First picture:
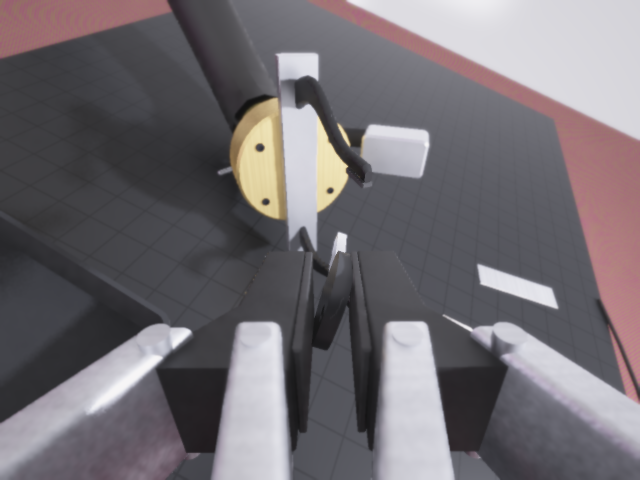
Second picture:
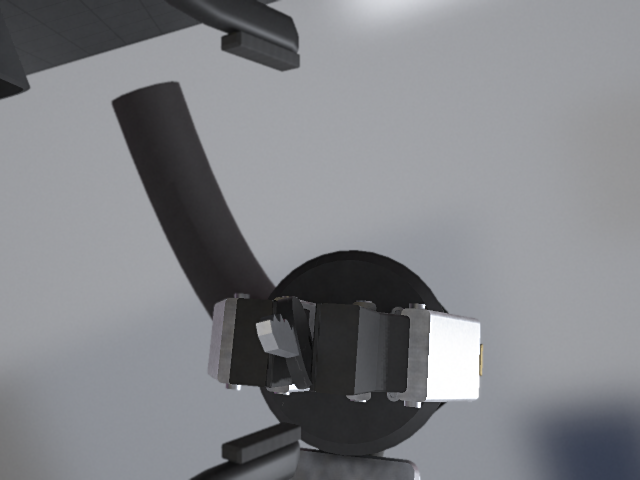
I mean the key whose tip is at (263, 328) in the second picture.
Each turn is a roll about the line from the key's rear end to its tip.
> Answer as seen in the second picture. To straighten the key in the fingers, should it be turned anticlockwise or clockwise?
Clockwise
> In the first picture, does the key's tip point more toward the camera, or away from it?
Away
